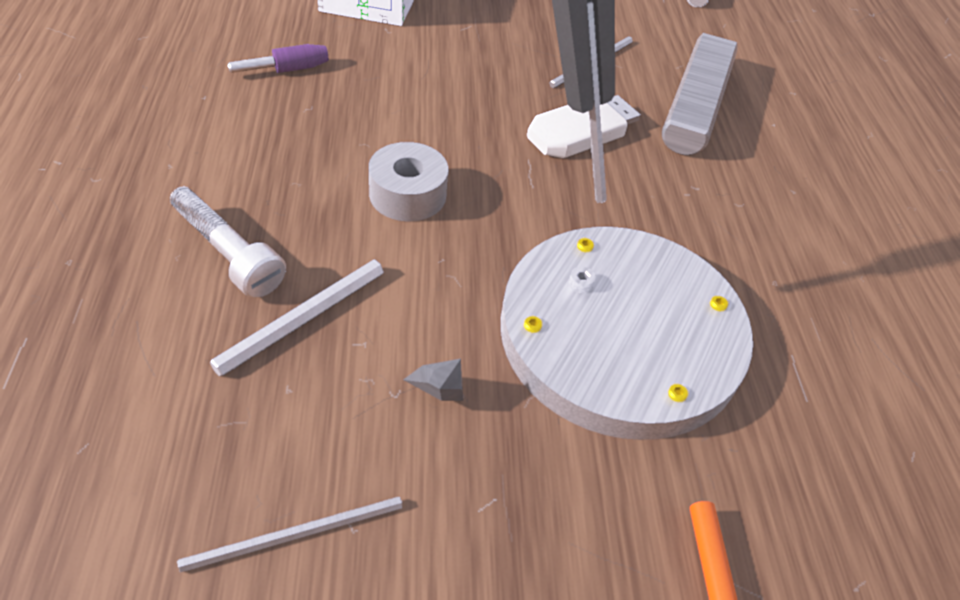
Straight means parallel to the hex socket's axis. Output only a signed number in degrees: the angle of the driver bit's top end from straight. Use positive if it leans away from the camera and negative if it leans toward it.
11
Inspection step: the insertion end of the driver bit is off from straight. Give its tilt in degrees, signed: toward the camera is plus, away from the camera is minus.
11°
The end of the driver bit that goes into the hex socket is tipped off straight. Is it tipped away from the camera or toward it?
toward
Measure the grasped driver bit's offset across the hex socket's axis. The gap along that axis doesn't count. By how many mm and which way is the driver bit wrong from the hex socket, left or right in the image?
0.8 mm left
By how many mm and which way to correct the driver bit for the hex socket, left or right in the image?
0.8 mm right
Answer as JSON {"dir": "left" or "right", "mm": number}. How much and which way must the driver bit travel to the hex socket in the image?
{"dir": "right", "mm": 0.8}
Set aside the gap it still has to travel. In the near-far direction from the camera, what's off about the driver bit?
It's too far from the camera.
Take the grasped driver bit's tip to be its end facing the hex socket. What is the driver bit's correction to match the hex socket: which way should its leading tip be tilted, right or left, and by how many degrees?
Left, 17 degrees
